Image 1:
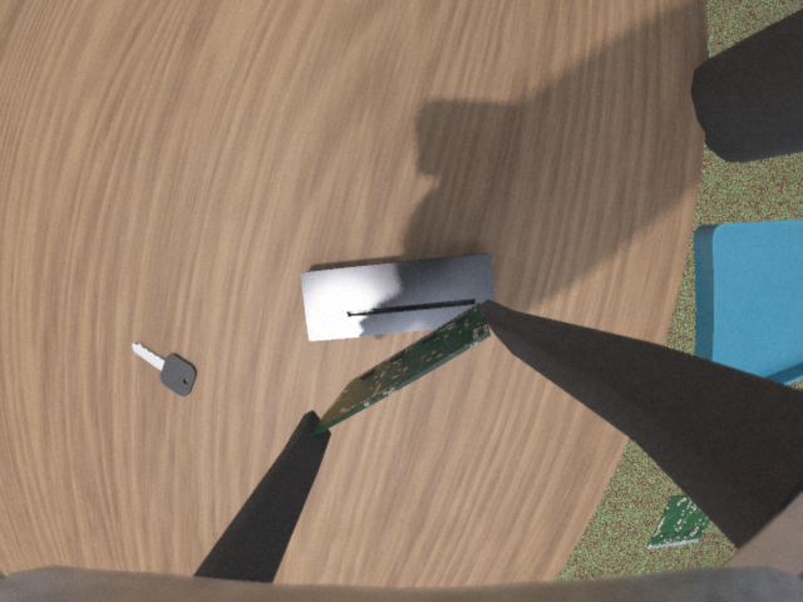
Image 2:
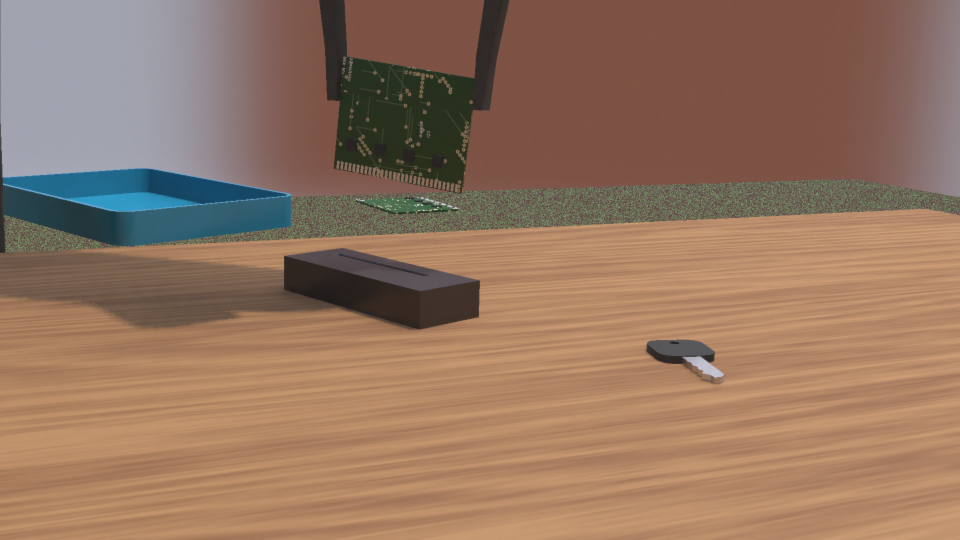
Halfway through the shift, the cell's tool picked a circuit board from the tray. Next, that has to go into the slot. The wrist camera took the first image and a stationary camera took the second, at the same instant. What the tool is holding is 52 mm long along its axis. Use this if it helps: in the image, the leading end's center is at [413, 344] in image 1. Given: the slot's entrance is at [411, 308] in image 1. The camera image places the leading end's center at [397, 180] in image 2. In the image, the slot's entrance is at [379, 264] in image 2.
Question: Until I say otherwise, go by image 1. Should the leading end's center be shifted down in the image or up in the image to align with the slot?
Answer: Up
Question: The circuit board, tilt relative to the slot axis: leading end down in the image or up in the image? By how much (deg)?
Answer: Up, 1 degree
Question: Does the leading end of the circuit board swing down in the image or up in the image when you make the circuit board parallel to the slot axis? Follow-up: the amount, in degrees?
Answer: Down, 1 degree
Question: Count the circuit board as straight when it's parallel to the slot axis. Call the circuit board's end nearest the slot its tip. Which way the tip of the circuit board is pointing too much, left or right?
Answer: It points too much to the right.
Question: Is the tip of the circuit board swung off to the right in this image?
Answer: Yes.
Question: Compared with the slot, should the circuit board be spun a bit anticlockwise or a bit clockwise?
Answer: clockwise
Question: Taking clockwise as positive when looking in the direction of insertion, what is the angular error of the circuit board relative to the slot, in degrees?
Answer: -28°
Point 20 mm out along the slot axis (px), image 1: [412, 314]
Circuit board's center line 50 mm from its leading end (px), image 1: [394, 388]
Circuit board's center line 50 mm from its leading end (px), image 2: [409, 70]
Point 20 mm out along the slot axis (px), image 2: [380, 220]
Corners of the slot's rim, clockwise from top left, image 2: [335, 254], [339, 253], [427, 275], [423, 275]
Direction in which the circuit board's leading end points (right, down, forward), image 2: [-0.13, 0.95, 0.29]
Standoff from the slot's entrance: 37.6 mm
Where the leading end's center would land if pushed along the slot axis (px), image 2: [395, 262]
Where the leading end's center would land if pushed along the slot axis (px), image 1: [411, 326]
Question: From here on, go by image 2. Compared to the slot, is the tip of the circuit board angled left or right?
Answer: Left.
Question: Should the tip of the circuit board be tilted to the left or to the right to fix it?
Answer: The tip should be tilted to the right.
